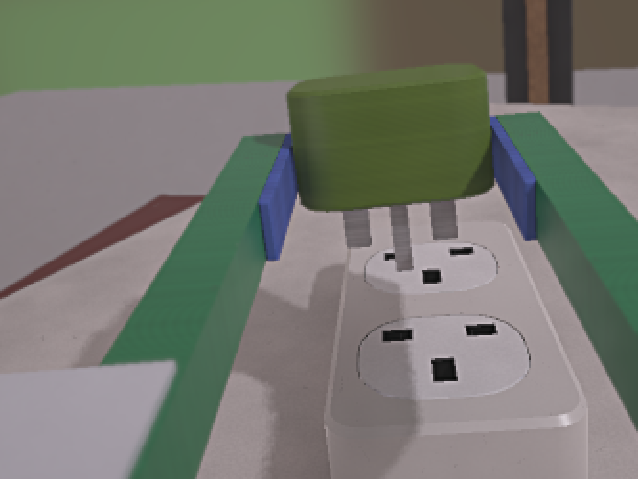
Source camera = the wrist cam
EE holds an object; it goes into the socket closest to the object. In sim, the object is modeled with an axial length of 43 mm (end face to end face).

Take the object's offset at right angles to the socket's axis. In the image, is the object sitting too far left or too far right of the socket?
Left

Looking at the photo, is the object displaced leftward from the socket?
Yes

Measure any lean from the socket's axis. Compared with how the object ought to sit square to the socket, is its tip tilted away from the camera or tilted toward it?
Toward it

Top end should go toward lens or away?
toward
